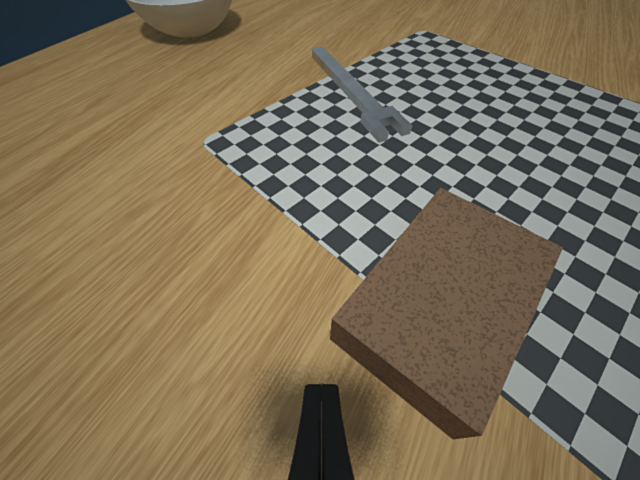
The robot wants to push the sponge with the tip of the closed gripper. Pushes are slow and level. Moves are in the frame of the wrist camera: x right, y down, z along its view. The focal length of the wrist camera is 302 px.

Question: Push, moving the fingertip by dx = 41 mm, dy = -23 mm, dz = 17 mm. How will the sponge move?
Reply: It slides along with almost no turn.

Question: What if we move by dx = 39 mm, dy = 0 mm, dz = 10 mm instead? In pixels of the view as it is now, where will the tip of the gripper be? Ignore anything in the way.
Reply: [400, 377]

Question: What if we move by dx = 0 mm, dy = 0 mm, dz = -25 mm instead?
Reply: [321, 421]
